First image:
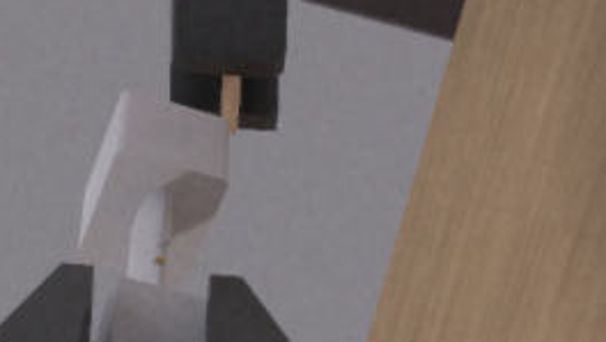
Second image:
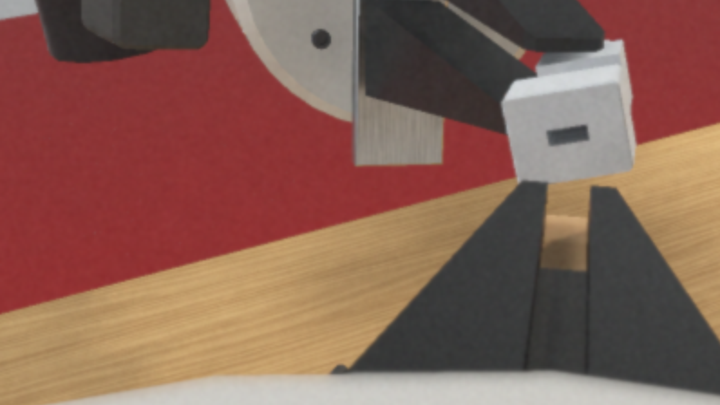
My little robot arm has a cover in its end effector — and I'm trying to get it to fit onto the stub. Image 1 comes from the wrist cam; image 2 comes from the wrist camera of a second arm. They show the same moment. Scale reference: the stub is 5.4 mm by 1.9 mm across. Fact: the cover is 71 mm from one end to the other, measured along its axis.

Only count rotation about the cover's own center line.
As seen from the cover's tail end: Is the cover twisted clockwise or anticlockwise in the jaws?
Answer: Clockwise
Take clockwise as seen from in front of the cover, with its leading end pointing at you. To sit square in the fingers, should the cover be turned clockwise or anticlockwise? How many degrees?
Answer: 15 degrees clockwise
